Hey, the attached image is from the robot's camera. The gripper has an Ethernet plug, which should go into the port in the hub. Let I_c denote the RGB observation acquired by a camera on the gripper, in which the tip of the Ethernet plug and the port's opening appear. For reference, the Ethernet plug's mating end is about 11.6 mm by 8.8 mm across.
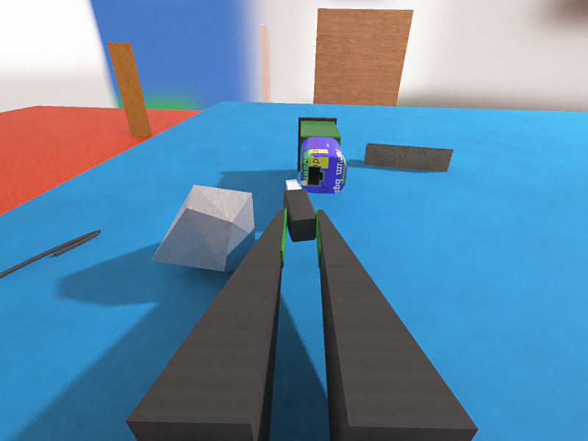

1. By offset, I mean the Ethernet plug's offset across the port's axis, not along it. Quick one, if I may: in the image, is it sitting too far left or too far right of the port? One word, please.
left

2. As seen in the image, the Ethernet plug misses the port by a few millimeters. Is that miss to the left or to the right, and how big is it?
To the left, 14.6 mm

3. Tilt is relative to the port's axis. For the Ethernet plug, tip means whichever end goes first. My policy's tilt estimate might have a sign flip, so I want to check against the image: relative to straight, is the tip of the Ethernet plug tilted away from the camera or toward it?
The tip is tilted toward the camera.

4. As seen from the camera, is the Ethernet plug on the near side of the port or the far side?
far

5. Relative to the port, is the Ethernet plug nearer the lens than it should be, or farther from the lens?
Farther

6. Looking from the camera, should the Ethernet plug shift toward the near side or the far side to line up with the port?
Near side

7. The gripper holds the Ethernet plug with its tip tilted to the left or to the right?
The tip is tilted to the left.

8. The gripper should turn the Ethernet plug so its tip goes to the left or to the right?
So the tip goes to the right.

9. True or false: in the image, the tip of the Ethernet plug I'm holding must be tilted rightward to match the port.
True
